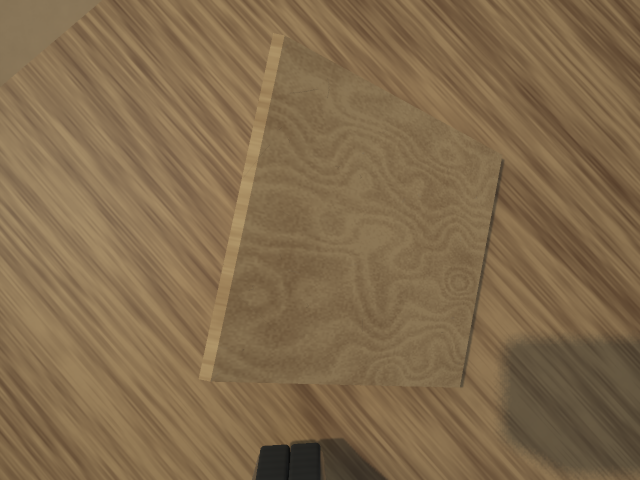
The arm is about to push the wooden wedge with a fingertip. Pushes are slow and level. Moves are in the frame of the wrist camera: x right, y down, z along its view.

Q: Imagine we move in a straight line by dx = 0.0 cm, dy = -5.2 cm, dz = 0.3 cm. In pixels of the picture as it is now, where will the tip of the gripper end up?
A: [294, 251]

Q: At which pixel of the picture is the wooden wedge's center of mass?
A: [343, 237]

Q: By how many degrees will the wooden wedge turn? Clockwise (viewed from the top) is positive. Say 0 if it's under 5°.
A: 16
